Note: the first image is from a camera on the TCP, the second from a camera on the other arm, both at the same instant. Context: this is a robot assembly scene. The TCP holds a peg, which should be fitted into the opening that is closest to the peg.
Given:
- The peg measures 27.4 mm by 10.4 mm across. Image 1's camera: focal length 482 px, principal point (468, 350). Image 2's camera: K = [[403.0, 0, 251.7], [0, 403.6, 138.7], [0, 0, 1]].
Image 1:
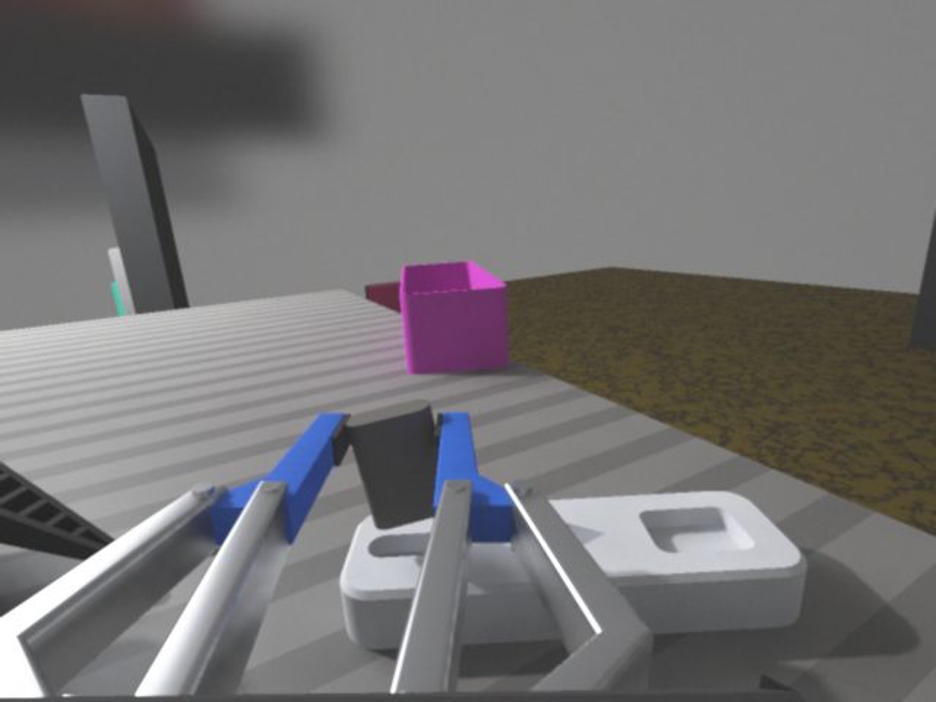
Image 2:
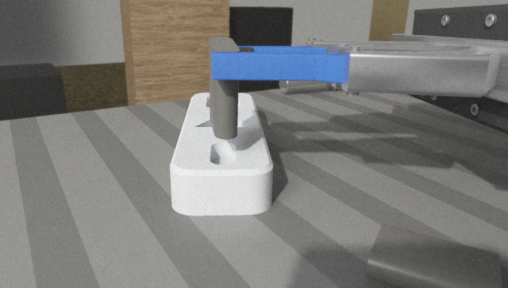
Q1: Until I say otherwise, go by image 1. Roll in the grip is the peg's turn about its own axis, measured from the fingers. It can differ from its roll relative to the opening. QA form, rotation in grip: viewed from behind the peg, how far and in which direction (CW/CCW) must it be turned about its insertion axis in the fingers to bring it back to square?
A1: 8.7° CW

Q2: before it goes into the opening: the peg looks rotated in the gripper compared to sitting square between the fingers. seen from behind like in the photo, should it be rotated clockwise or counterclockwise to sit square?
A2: clockwise

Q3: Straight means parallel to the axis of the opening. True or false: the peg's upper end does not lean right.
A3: true

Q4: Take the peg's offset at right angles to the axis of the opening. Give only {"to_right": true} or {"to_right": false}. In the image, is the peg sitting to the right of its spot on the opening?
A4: {"to_right": true}

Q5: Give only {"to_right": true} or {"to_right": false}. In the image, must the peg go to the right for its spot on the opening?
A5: {"to_right": false}

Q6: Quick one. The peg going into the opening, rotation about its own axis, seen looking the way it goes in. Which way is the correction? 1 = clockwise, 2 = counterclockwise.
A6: 1

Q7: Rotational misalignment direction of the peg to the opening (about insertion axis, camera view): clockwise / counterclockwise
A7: counterclockwise

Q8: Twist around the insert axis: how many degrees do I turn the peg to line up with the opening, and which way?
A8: 8.6°, clockwise
